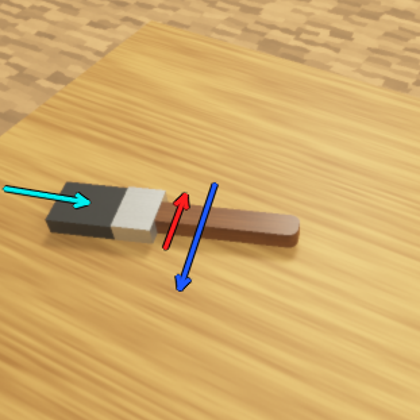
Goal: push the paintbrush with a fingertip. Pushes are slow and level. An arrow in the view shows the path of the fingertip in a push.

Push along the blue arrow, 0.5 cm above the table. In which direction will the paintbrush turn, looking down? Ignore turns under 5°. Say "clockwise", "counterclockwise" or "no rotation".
clockwise

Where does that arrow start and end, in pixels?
From [214, 184] to [179, 288]
